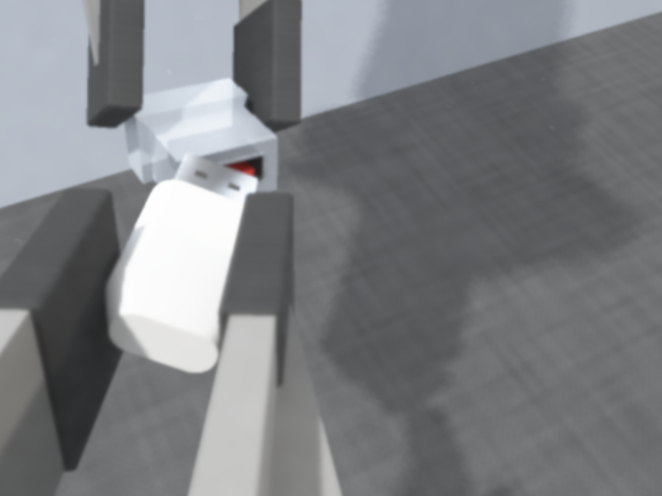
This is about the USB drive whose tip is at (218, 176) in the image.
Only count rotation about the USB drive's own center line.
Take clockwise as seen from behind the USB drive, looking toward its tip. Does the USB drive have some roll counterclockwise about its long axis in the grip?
No
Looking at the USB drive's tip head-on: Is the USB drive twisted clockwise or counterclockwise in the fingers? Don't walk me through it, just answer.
Counterclockwise
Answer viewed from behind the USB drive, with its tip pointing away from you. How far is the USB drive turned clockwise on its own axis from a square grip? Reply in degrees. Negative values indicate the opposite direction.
22
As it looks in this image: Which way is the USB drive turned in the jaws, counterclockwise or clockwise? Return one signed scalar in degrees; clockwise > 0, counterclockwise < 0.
22
